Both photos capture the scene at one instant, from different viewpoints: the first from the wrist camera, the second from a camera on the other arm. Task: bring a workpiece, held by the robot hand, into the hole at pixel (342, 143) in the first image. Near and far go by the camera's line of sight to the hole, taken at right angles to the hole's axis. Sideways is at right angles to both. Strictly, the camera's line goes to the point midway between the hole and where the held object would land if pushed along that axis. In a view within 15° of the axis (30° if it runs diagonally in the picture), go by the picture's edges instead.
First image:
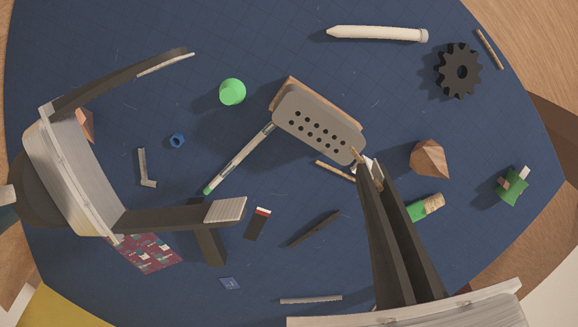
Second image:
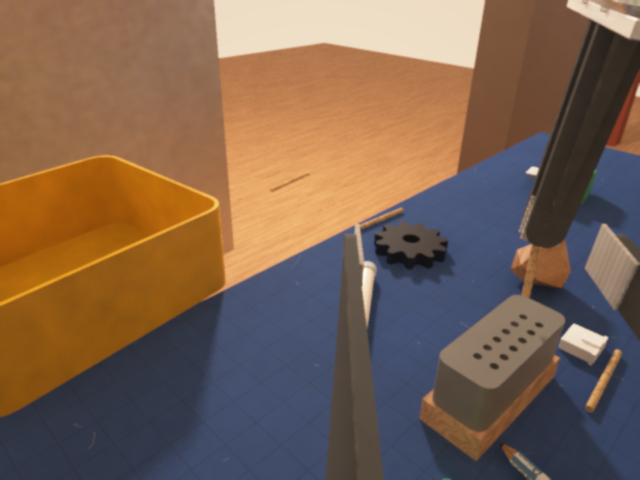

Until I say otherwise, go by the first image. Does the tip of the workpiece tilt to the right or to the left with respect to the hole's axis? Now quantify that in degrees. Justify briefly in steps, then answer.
Tip at (351,148)
50 mm back along its center line: (376,182)
If it were straight, that would be at (368,185)
The difference has a component of 8.5 px to the right
At about 1.63 px/mm, that's 8.5 / 1.63 = 5.2 mm
Its tail end leans asin(5.2 / 50) = 6° that way, so its tip points to the left
Final answer: left, 6°
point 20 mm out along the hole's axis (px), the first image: (347,154)
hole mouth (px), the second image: (523,316)
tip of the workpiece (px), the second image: (525,295)
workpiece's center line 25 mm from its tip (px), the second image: (534,252)
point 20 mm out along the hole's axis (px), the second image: (531,285)
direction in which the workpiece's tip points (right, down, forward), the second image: [-0.01, 0.92, 0.40]
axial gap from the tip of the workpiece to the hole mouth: 10.6 mm
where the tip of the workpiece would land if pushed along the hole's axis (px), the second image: (521,311)
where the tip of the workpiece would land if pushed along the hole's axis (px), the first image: (348,142)
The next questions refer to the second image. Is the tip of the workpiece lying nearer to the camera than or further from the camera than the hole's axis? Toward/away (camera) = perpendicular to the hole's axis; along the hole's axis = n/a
further
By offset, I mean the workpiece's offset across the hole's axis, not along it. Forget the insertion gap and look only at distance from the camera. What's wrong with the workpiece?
Too far from the camera.
